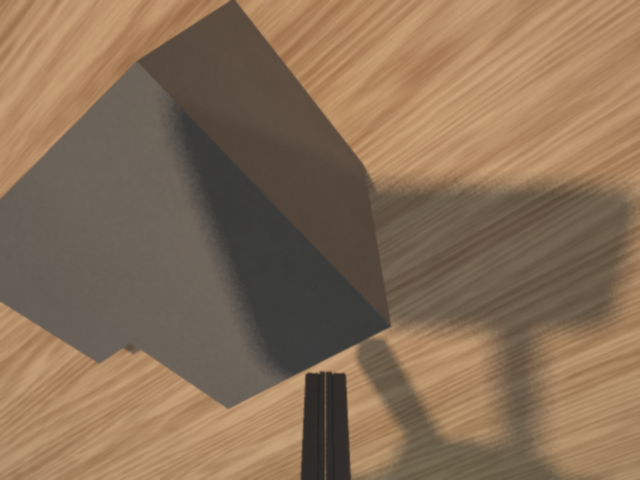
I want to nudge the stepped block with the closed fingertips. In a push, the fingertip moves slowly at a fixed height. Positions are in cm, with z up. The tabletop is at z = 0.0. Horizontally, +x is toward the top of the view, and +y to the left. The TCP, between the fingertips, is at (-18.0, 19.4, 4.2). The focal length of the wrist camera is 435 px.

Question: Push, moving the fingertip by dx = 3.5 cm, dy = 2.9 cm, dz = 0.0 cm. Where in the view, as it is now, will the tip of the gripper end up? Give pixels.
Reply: (180, 276)

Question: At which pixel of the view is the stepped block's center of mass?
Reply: (185, 212)

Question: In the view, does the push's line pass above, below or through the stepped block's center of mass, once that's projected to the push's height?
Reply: Through it

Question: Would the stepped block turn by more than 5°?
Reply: No.

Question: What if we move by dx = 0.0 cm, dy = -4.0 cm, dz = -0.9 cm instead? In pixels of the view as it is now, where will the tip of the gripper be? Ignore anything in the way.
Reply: (479, 358)
